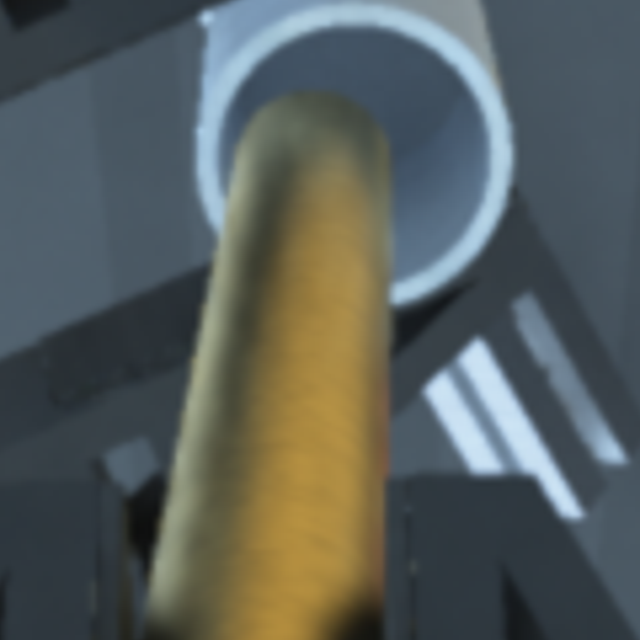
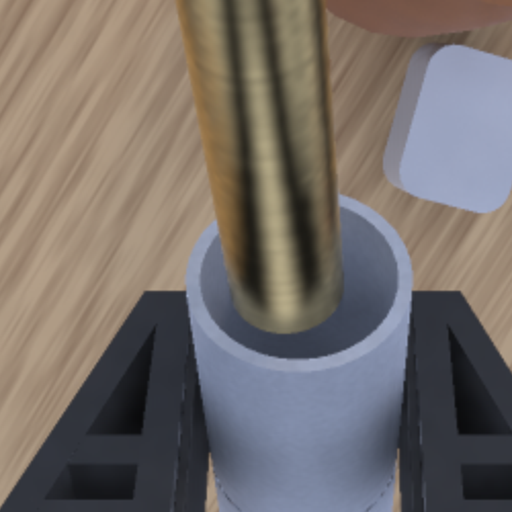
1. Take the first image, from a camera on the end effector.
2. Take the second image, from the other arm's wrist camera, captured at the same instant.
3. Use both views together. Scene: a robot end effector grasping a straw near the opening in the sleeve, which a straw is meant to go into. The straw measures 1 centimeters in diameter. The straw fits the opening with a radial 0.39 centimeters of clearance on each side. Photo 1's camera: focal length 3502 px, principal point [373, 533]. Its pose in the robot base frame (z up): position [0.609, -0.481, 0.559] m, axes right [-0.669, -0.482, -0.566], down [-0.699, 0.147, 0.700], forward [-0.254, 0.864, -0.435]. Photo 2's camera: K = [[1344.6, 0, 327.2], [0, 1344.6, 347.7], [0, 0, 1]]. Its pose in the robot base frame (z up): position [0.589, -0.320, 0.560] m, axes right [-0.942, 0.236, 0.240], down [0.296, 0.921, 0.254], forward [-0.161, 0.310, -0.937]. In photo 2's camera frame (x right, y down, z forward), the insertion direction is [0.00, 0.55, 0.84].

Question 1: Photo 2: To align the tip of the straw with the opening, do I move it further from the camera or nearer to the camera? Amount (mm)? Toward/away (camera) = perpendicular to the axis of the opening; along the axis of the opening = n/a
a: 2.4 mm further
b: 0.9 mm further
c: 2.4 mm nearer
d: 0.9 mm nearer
a

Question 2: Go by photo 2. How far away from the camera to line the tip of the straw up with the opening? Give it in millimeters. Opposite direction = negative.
+2.4

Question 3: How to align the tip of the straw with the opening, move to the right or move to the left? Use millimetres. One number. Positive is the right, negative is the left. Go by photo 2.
+1.1

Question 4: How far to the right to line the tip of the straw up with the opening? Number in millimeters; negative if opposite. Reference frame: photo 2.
+1.1

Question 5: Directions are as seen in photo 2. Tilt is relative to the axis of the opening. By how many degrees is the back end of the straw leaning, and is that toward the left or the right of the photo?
3°, toward the left.

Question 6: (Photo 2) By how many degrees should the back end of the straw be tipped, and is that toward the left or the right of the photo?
3°, toward the right.
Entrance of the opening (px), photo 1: [354, 158]
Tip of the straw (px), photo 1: [313, 166]
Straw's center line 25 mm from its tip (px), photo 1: [303, 264]
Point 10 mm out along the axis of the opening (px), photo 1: [356, 200]
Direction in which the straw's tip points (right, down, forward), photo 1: [0.01, -0.32, 0.95]
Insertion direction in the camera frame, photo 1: [-0.02, -0.36, 0.93]
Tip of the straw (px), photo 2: [287, 285]
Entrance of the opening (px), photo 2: [299, 276]
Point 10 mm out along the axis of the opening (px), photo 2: [297, 204]
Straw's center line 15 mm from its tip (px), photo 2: [273, 174]
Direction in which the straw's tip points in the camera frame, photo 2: [0.05, 0.54, 0.84]
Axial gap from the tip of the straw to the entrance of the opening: 1.8 mm
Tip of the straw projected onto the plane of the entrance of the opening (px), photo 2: [287, 298]
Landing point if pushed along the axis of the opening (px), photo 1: [313, 159]

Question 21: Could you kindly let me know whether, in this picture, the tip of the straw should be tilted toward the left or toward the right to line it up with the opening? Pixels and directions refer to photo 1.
The tip should be tilted toward the left.

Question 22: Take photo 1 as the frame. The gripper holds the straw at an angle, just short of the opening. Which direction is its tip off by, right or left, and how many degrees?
Right, 2 degrees
